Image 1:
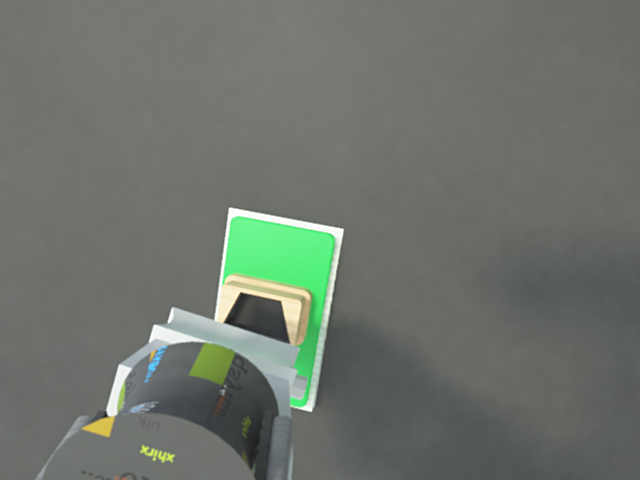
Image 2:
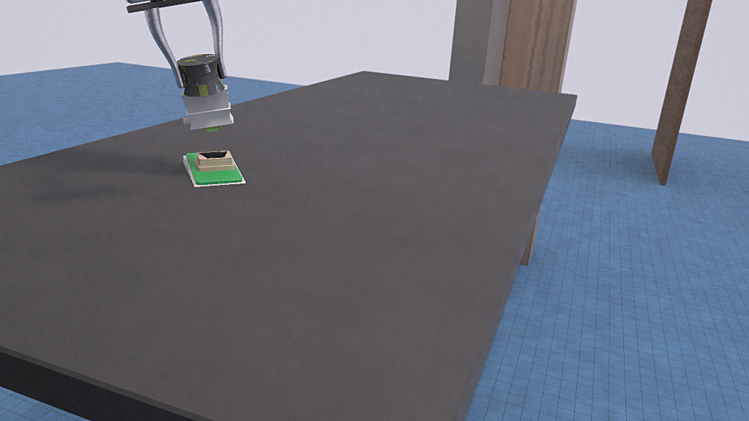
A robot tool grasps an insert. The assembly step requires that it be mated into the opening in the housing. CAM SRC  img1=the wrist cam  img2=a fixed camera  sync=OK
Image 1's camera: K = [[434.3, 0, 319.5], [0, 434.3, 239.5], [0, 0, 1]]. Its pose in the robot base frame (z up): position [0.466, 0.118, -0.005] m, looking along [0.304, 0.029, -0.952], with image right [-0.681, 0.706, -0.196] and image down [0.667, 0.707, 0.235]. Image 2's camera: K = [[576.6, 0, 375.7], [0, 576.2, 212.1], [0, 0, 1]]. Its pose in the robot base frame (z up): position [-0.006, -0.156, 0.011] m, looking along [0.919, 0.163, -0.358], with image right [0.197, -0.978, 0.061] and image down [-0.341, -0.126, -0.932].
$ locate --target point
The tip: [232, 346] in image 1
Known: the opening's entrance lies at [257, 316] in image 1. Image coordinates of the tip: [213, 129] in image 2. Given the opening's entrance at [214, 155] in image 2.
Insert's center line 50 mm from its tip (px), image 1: [191, 430]
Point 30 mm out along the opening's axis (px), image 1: [230, 341]
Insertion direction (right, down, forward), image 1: [0.18, -0.13, 0.97]
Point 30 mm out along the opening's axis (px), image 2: [213, 128]
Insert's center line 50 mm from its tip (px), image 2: [203, 84]
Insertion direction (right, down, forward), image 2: [-0.10, 0.89, 0.45]
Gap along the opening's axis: 28.1 mm
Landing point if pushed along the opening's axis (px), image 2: [214, 154]
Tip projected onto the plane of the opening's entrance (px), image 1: [257, 321]

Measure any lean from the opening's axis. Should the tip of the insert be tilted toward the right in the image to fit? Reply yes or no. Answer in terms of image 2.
no

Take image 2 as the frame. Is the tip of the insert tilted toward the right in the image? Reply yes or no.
yes

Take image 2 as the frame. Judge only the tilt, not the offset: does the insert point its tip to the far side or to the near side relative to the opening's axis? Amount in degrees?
Far side, 1 deg

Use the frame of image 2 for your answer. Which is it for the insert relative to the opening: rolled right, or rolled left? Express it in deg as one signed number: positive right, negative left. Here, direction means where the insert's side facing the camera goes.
-9

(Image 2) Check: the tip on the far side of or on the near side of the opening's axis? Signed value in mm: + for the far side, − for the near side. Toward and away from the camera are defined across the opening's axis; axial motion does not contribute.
2.4
